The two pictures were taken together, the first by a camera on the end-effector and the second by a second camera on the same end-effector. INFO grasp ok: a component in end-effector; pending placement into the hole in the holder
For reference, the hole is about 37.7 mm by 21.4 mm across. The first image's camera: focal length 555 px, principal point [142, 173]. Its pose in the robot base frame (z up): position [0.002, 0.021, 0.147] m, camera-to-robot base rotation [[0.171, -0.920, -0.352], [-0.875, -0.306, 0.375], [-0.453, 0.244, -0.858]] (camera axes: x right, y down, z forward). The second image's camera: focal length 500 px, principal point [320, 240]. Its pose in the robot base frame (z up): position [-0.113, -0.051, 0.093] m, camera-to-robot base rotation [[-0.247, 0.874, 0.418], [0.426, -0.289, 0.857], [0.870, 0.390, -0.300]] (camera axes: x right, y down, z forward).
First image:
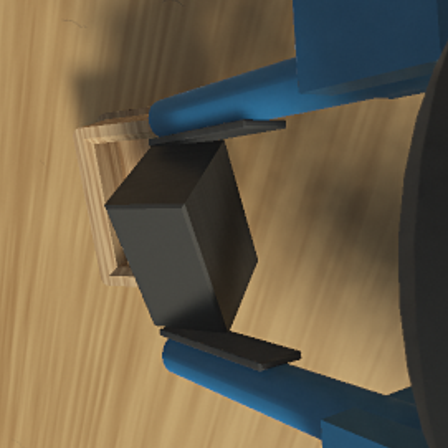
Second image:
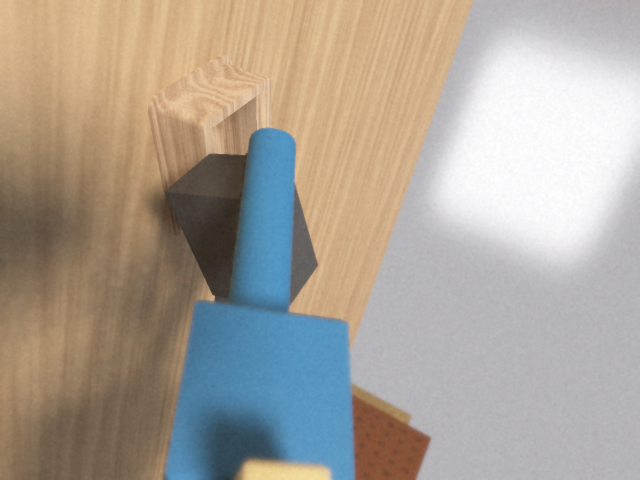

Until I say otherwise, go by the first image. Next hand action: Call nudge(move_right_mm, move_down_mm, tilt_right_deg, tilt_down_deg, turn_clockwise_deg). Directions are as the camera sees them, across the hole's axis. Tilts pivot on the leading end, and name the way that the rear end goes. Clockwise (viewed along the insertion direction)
nudge(-23.7, 7.0, -1, -19, 0)
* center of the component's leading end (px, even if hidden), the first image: [207, 202]
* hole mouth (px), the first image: [134, 207]
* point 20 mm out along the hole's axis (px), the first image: [96, 231]
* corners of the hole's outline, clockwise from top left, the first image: [89, 145], [157, 138], [179, 271], [113, 269]
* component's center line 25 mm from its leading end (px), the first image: [168, 269]
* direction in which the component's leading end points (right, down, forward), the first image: [0.42, -0.54, 0.73]
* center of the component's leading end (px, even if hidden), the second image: [209, 226]
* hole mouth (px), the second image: [243, 167]
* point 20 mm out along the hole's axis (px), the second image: [298, 190]
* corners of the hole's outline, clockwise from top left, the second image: [217, 131], [261, 98], [263, 195], [226, 231]
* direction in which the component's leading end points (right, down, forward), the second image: [-0.87, -0.12, 0.48]
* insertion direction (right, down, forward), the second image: [-0.87, -0.39, 0.30]
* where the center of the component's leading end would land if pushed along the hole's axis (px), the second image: [192, 218]
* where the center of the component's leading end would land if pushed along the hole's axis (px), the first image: [215, 196]
